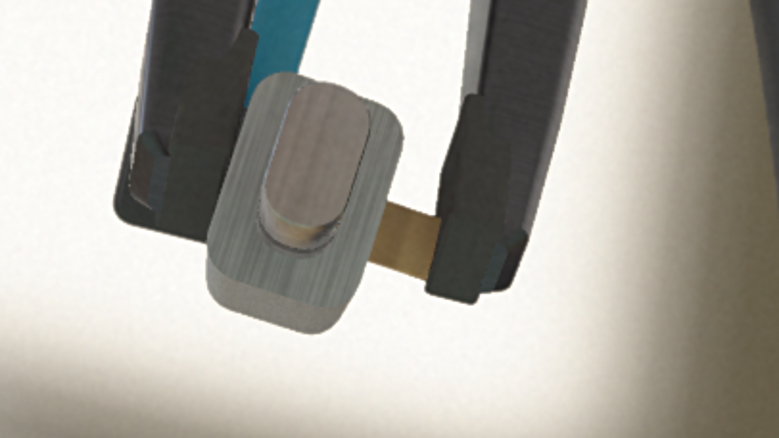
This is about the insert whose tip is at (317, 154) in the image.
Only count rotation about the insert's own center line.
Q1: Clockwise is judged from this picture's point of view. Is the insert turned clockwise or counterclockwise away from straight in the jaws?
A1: clockwise
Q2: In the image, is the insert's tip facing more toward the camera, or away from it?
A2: toward
